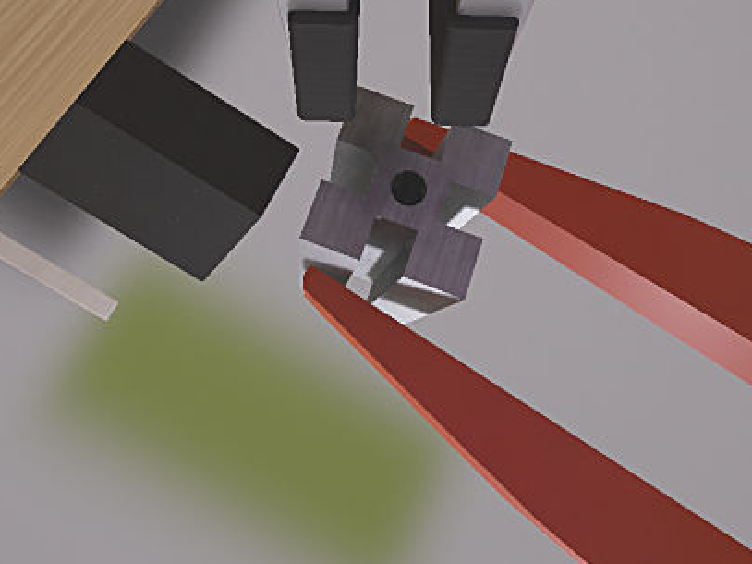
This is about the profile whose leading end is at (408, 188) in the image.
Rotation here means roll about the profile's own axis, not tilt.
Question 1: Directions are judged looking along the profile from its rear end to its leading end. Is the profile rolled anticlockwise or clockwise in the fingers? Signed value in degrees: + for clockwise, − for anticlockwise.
13

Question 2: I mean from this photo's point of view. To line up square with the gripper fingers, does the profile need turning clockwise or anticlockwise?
clockwise

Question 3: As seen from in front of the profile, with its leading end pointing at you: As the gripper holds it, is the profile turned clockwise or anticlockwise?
anticlockwise
